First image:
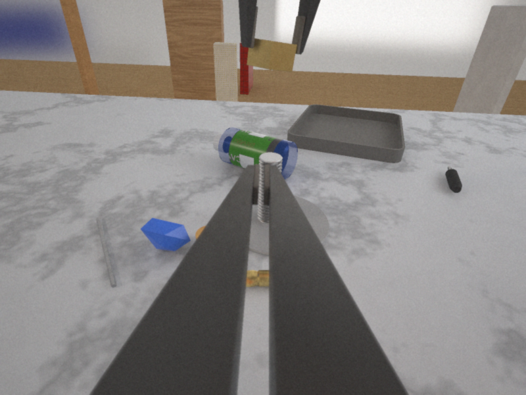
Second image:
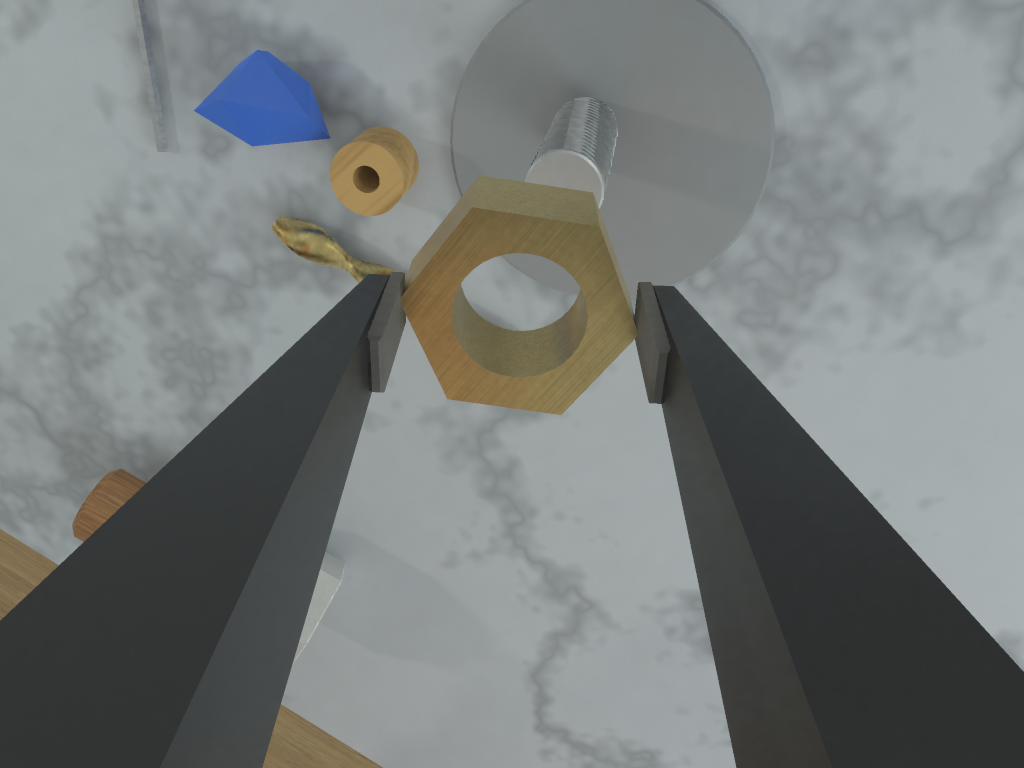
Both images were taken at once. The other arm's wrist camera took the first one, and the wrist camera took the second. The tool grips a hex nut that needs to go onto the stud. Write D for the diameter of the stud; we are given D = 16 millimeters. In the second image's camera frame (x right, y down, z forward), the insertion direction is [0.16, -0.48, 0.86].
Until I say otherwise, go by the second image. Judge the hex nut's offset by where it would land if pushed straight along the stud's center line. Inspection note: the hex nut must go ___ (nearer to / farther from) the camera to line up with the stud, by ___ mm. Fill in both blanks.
Farther from, 4 mm
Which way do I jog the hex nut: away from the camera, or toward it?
away
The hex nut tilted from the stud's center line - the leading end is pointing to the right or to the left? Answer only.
Left
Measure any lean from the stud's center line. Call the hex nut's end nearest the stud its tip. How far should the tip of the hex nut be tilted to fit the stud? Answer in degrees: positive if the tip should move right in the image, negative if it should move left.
+7°
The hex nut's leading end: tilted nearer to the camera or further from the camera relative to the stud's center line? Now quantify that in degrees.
Further, 3°
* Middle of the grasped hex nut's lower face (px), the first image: (270, 67)
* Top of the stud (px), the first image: (270, 156)
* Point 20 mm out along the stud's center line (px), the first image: (272, 127)
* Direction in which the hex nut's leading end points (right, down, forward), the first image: [-0.13, 0.87, 0.47]
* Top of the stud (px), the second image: (563, 191)
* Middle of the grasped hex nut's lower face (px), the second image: (521, 275)
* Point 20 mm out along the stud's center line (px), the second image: (551, 225)
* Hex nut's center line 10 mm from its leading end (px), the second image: (520, 305)
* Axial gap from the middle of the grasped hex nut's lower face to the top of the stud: 54 mm
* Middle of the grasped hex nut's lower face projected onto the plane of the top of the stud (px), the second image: (563, 167)
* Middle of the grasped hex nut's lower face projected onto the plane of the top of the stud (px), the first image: (267, 154)
